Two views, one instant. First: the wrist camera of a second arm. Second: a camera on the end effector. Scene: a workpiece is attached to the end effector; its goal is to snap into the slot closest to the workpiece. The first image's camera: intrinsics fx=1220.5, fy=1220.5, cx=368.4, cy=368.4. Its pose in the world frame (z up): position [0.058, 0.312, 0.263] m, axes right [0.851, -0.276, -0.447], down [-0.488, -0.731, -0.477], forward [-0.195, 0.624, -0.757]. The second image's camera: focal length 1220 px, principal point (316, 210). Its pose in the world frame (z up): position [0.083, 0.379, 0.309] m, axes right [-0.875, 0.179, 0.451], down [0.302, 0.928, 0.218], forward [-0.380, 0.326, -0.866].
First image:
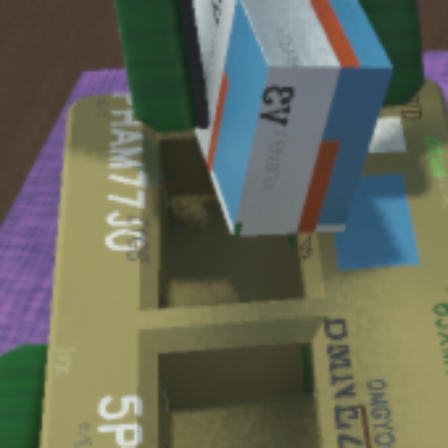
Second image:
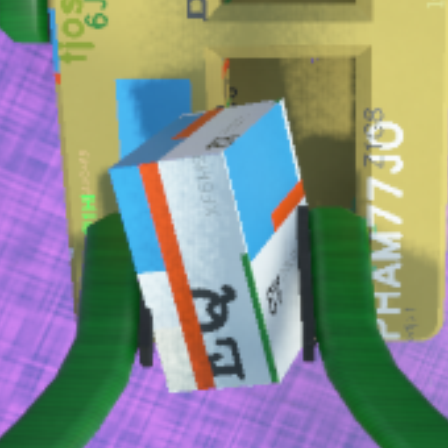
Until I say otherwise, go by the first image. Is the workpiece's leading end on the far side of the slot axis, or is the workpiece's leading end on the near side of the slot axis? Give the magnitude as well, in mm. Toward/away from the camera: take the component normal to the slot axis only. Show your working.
The first image: leading end at (258, 157), slot at (227, 202)
The second image: leading end at (256, 209), slot at (290, 177)
Let g be the gap along the axis, d the offset away from the first image's camera, and s the offset to the right in the first image
s ≈ 4.4 mm
In the first image it looks 5.1 mm out along the axis: 0.75 g + 0.66 d - 0.01 s = 5.1
In the second image it looks 4.7 mm out along the axis: 0.31 g + 0.94 d + 0.14 s = 4.7
Solving: g = 4.3 mm, d = 2.9 mm
Final answer: far side, 2.9 mm
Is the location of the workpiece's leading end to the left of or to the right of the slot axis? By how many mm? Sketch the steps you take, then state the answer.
Leading end at (258, 157), slot at (227, 202)
Gap along the axis ≈ 4.4 mm
Pushed straight in, it lands at (260, 184)
Its miss has a component of 34.9 px right
Scale that way ≈ 8.0 px/mm
Offset = 34.9 / 8.0 = 4.4 mm
Final answer: right, 4.4 mm
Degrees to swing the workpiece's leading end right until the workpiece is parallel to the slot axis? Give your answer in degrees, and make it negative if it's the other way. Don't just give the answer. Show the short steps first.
Leading end at (258, 157)
20 mm back along its center line: (289, 18)
If it were straight, that would be at (248, 16)
The difference has a component of 41.4 px right
At about 8.97 px/mm, that's 41.4 / 8.97 = 4.6 mm
Its back end leans asin(4.6 / 20) = 13° that way, so its leading end points left
Final answer: +13
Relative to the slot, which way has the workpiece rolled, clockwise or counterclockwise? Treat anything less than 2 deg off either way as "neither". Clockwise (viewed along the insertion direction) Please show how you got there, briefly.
Across its leading end, its midline runs from (204, 158) to (311, 156)
Matched to the slot, that would run from (202, 150) to (313, 163)
So it's rolled about 12° counterclockwise
Final answer: counterclockwise
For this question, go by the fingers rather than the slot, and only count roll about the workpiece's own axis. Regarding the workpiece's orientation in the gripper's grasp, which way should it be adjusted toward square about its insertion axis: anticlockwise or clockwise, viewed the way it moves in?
Clockwise
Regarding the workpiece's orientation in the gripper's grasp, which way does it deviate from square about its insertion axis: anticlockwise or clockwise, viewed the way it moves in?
Anticlockwise
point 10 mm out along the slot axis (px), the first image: (220, 138)
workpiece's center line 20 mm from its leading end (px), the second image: (205, 265)
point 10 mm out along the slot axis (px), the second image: (287, 201)
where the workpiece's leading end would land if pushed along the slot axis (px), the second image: (258, 198)
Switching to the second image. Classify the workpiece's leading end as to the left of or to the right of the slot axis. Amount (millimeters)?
left, 3.8 mm
